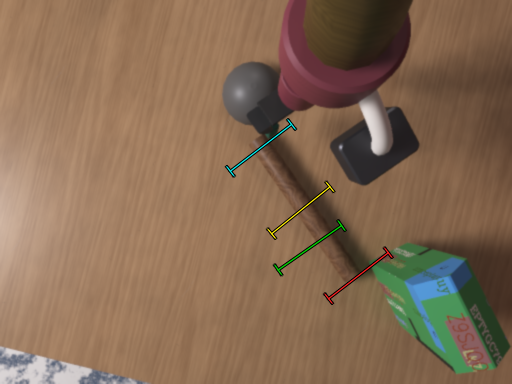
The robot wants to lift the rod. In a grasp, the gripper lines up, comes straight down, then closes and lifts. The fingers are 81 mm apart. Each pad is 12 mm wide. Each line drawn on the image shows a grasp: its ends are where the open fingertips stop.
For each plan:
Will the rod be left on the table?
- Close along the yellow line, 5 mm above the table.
No
